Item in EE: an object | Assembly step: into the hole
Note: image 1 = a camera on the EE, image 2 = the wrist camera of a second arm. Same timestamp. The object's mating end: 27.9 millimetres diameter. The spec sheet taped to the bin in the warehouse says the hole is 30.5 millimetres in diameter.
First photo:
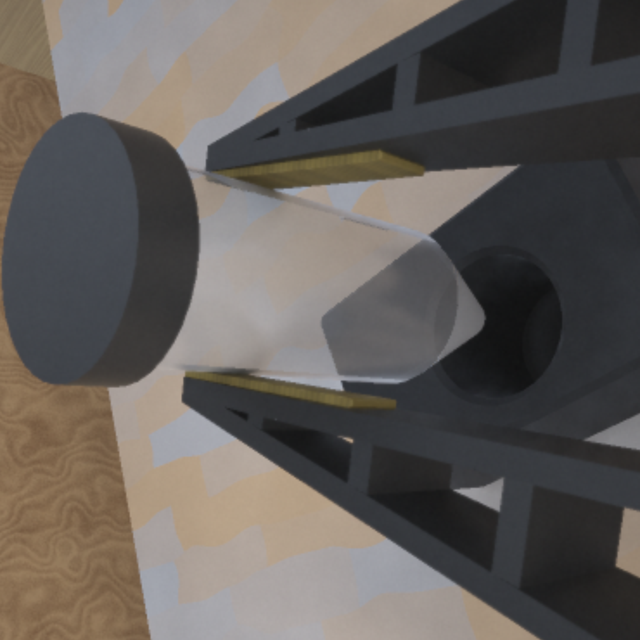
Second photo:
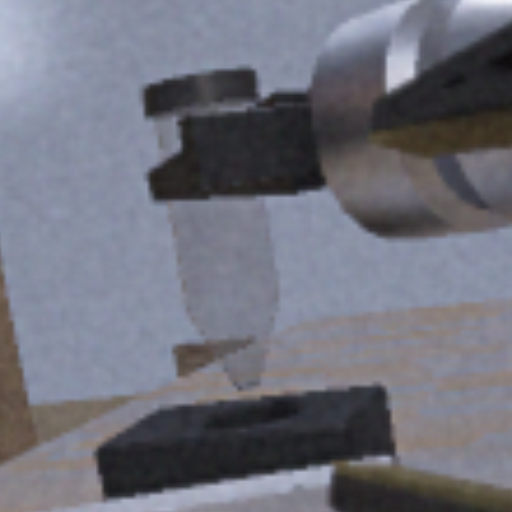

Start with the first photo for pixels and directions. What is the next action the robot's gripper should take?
It's lined up and straight, so guide it straight in.
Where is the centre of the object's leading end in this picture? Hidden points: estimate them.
[469, 319]
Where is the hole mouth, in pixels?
[489, 325]
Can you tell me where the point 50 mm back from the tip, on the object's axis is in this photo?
[294, 289]
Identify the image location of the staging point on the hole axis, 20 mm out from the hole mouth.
[433, 316]
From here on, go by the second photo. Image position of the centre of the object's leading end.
[247, 386]
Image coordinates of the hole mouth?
[250, 415]
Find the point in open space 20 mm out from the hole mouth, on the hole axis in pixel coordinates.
[238, 349]
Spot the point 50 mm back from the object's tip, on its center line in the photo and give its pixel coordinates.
[219, 218]
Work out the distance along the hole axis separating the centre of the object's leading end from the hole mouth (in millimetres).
8.5 mm
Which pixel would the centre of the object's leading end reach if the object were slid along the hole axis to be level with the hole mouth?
[252, 414]
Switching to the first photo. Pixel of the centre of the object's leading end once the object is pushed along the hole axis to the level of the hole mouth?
[492, 323]
